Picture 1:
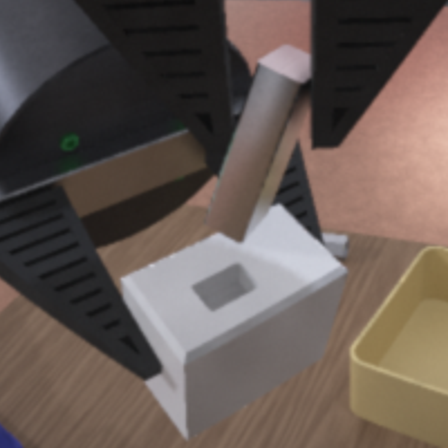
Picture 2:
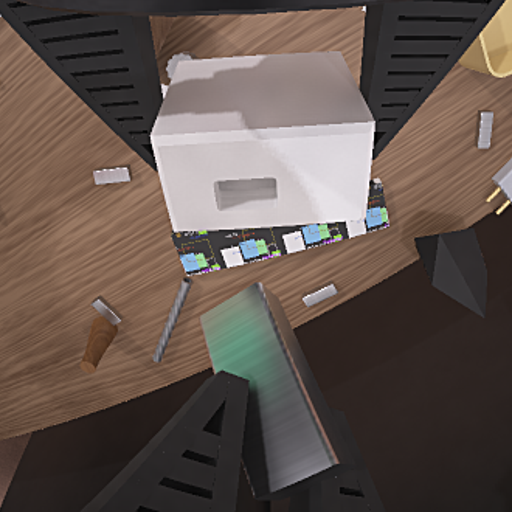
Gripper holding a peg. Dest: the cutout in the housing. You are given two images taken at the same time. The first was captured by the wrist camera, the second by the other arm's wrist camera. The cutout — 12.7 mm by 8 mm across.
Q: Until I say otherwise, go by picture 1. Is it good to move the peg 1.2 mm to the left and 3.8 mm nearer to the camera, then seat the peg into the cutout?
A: No. That move goes the wrong way. Tilt the peg's tail end 13 degrees to the left and 9 degrees nearer to the camera, pivoting on its tip. Turn it 27 degrees clockwise, as seen from its tail end. Move the peg 1.2 mm to the left and 3.8 mm further from the camera. Then slide it straight in.
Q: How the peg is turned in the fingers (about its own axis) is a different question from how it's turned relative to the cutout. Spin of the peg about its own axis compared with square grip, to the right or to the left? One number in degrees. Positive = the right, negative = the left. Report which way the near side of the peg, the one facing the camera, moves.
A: -25
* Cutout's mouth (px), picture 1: x=225, y=286
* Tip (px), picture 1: x=236, y=217
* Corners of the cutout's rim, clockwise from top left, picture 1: x=189, y=286, x=238, y=261, x=261, y=285, x=211, y=312
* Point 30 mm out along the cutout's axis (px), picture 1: x=232, y=183
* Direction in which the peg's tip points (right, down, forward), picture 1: [-0.30, 0.85, 0.44]
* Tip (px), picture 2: x=239, y=309
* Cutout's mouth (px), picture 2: x=246, y=194
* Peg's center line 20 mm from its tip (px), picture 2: x=278, y=414
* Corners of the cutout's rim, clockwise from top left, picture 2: x=212, y=181, x=276, y=177, x=278, y=207, x=217, y=211
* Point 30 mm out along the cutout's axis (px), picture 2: x=246, y=318
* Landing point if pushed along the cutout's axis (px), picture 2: x=240, y=209
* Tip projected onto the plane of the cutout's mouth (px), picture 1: x=230, y=301
